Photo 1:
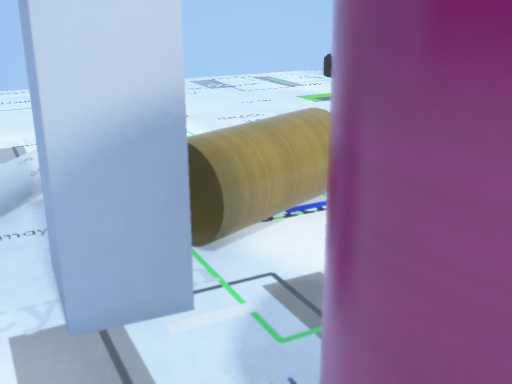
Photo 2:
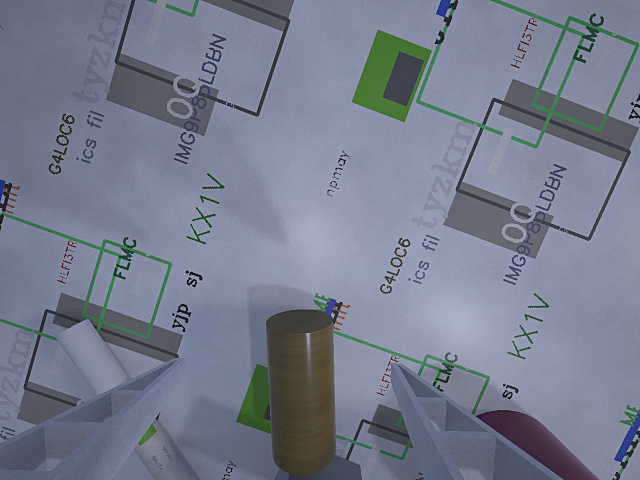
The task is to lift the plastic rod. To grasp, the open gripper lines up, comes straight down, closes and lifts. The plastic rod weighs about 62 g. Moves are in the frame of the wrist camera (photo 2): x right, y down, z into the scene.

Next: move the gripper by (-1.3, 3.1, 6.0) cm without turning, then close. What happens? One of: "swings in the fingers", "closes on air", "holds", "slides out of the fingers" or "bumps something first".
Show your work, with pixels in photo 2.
Open fingertips: (210, 378) and (339, 381)
Their height above the table: 2.1 cm
Way in: clear.
The fingers overlap it by 1.4 cm from their tips.
Width at the pads: 3.4 cm
Once gripped, the pads press on it about 15° from head-on.
Weight: about 62 g
Center of mass: (302, 385), 0.5 cm horizontally from the middle of where it's gripped
The pads can hold that.
Answer: holds

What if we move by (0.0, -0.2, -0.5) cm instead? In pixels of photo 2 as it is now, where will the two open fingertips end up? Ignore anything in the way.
(178, 366) and (394, 371)

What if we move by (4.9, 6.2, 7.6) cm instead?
(328, 419) and (445, 422)

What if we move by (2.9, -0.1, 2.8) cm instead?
(284, 337) and (444, 340)

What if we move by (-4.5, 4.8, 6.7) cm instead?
(156, 404) and (279, 407)

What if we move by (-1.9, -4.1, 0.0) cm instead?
(127, 241) and (332, 245)

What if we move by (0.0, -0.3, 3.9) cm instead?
(223, 325) and (370, 328)

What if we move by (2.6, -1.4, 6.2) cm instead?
(285, 292) and (412, 295)
